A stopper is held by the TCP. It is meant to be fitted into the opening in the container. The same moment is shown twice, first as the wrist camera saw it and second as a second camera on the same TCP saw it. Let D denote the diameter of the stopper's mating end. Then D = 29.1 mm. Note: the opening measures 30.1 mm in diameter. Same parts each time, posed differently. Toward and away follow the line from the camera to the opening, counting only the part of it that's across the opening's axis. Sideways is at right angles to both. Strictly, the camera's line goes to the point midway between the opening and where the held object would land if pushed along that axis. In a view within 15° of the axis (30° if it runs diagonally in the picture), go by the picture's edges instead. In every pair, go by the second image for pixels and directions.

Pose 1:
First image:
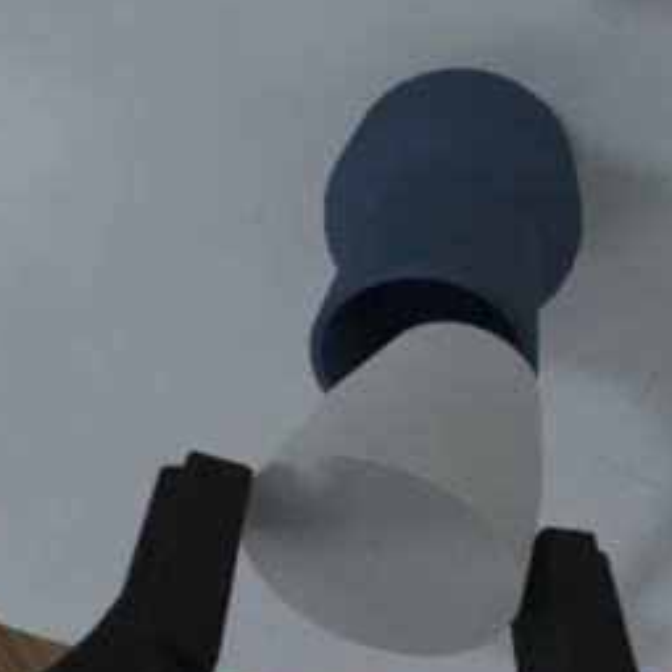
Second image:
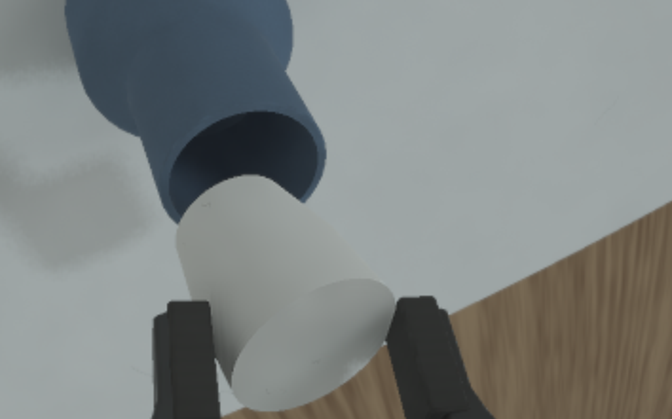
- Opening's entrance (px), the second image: [244, 175]
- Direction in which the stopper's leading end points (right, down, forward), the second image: [-0.34, -0.60, 0.73]

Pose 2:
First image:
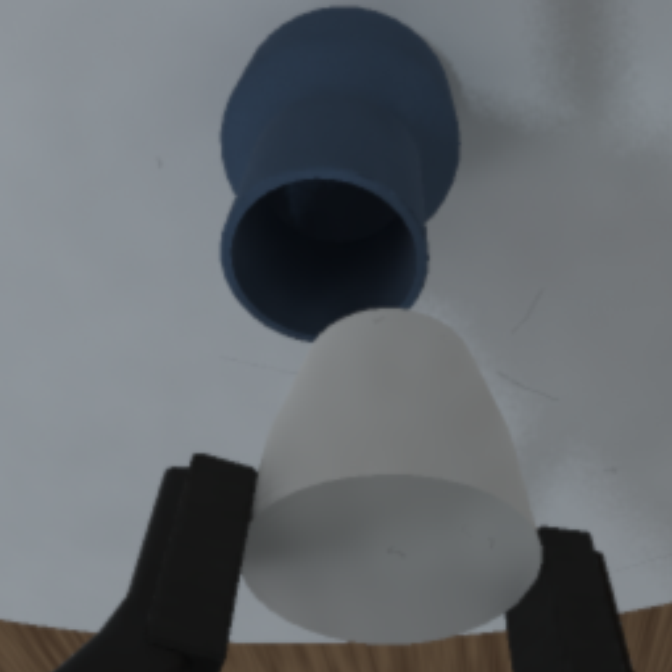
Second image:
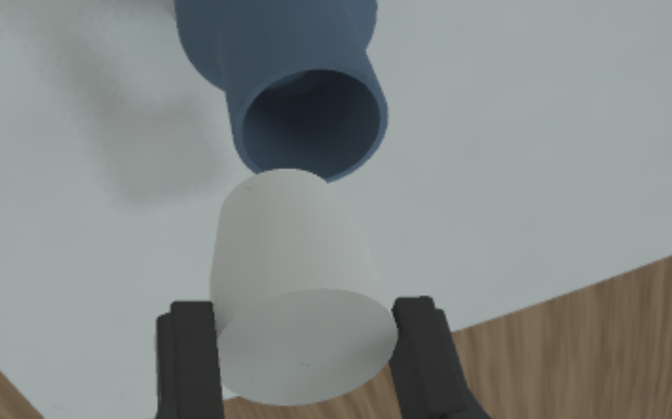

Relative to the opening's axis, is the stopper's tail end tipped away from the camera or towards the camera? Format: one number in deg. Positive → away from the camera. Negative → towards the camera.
0
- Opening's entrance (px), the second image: [311, 128]
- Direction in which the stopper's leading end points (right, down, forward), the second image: [0.00, -0.67, 0.75]
